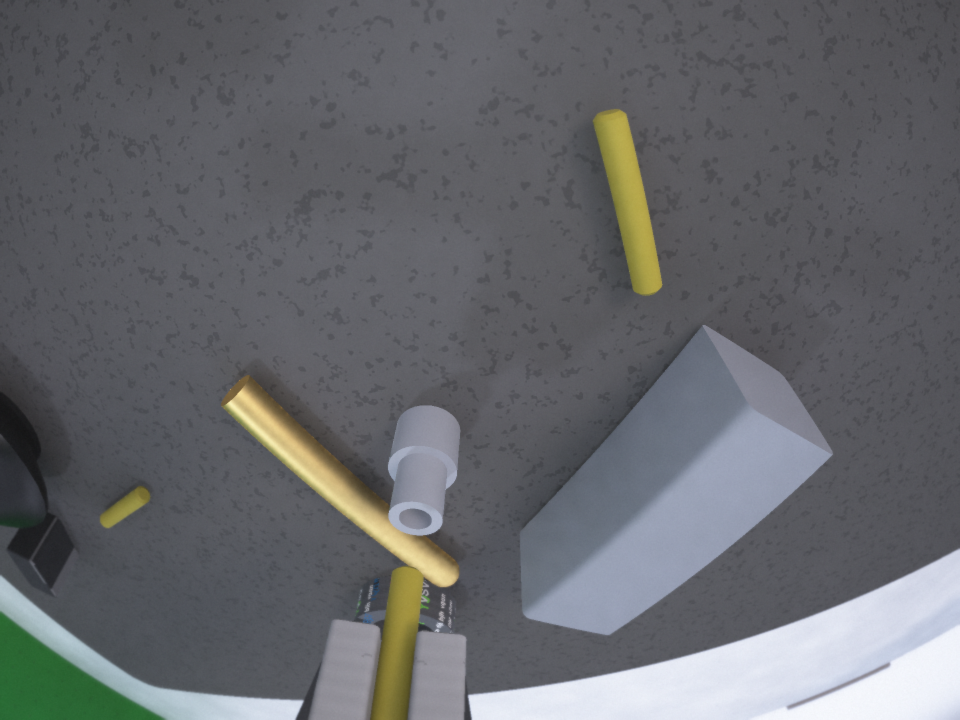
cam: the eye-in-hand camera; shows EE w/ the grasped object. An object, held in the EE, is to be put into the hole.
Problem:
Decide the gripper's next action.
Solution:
It's lined up and straight, so slide it straight in.
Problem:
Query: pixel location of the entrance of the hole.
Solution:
(415,519)
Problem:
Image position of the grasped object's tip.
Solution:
(408,571)
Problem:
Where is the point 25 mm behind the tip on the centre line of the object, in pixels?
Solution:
(391,704)
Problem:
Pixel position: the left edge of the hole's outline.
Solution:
(398,516)
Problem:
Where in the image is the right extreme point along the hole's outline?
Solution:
(431,521)
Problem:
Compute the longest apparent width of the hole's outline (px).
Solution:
33 px
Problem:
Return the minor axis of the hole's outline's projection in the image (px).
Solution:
20 px
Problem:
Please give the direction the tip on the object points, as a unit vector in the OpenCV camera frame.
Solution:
[0.02, -0.55, 0.83]
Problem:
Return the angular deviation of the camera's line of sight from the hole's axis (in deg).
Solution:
52.2°
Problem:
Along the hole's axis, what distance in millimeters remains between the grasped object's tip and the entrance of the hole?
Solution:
11.8 mm
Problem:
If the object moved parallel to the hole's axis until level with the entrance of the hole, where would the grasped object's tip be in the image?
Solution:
(415,519)
